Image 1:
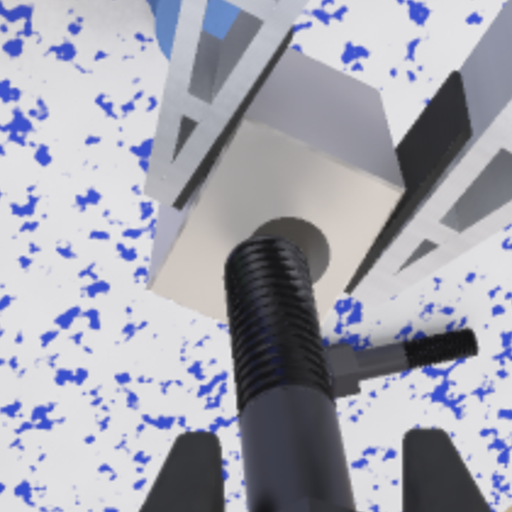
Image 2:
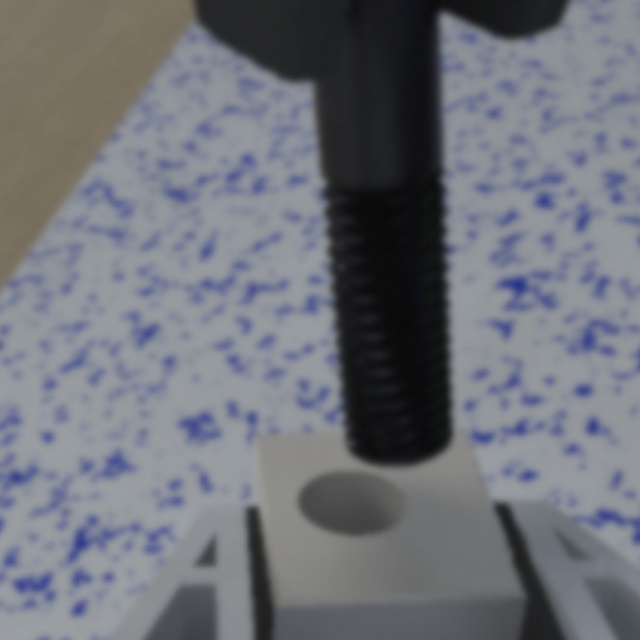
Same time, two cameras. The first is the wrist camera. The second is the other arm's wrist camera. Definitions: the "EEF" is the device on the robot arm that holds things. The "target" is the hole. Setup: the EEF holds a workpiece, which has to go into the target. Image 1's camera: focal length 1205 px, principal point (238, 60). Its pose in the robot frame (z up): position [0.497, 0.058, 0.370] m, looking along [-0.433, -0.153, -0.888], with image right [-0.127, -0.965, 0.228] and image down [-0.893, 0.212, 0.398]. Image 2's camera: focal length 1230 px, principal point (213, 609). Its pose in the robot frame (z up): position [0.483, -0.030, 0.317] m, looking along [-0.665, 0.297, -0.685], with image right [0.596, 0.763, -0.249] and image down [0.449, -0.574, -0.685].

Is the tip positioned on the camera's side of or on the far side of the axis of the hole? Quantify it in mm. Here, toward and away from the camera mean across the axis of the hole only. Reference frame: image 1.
Camera's side, 3.1 mm
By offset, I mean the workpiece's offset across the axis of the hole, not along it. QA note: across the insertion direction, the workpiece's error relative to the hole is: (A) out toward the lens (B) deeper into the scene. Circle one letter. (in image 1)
A
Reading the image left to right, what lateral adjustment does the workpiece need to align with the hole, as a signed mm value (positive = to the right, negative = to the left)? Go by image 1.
+3.3 mm
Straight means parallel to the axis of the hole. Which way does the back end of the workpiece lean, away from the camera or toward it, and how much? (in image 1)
Away from the camera, 8 degrees.
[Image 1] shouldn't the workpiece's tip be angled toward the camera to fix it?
no
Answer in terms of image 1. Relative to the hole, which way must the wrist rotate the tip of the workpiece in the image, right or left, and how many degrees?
Right, 4 degrees
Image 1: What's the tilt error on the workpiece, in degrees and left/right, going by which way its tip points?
4° left
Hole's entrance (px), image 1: (287, 254)
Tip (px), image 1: (265, 267)
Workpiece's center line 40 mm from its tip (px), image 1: (298, 492)
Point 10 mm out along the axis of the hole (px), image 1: (289, 290)
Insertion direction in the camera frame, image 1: [0.01, -0.35, 0.94]
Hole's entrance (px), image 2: (352, 502)
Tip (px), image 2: (399, 441)
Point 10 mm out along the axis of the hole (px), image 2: (358, 426)
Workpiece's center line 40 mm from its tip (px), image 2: (374, 47)
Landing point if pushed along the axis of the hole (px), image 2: (392, 506)
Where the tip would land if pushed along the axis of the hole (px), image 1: (264, 236)
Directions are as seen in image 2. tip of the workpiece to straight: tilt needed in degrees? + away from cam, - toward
+3°
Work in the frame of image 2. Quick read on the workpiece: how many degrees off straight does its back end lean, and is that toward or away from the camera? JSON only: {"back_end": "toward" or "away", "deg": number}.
{"back_end": "away", "deg": 3}
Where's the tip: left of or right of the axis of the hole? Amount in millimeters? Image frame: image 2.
Right, 4.5 mm
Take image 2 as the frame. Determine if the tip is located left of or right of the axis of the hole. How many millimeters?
Right, 4.5 mm
